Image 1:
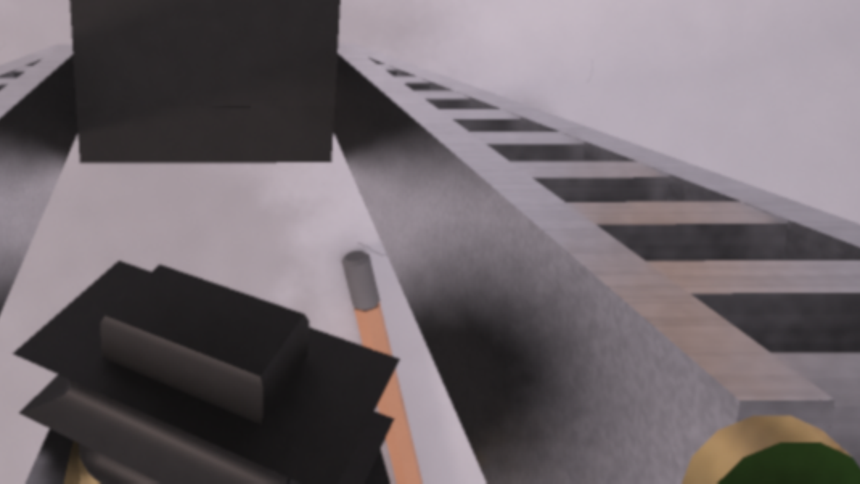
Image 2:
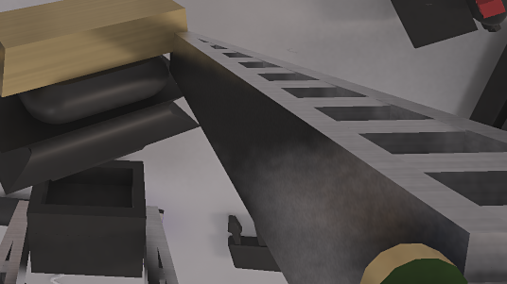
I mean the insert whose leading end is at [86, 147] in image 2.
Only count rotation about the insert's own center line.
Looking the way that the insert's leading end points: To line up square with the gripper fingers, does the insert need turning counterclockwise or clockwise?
Clockwise

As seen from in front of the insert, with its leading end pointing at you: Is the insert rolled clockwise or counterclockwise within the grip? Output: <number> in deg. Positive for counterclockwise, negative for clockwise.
-25.2
